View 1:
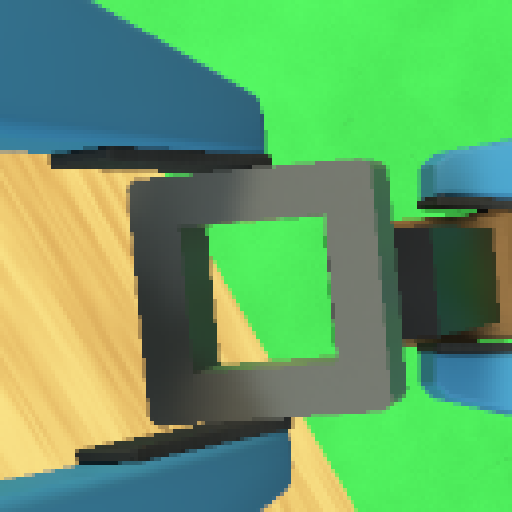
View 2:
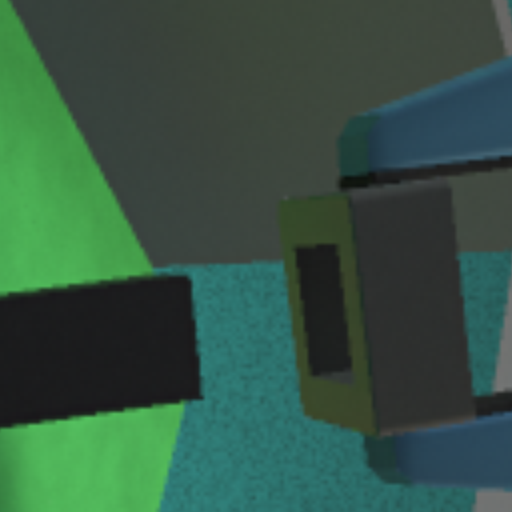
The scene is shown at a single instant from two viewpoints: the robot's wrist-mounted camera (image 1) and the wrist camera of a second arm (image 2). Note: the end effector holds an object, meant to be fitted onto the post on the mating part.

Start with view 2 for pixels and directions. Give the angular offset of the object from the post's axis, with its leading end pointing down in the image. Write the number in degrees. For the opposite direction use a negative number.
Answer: 1
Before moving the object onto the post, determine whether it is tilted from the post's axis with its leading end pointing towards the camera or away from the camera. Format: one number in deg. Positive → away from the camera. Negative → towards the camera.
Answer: 4
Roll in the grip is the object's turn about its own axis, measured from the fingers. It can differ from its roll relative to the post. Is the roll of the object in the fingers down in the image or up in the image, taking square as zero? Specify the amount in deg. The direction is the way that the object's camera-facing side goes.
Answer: 0°
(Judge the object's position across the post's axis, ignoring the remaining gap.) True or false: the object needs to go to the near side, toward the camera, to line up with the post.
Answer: True
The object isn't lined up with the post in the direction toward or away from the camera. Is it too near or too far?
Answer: Too far
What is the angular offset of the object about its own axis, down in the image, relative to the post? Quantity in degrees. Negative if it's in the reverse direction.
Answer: 0
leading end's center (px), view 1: (281, 290)
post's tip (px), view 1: (381, 285)
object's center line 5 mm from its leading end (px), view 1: (269, 292)
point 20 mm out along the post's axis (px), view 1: (331, 289)
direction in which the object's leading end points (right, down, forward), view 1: [0.18, -0.08, 0.98]
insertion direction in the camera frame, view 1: [0.25, -0.06, 0.97]
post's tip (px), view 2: (177, 334)
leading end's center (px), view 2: (323, 313)
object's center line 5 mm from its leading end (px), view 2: (372, 305)
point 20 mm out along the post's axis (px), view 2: (376, 307)
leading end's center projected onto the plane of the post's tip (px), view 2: (158, 336)
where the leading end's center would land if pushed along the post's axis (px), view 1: (328, 286)
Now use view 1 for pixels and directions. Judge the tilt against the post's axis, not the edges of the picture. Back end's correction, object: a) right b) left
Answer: b
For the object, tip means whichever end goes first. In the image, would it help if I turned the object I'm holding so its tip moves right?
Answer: Yes
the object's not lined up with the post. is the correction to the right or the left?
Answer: to the right
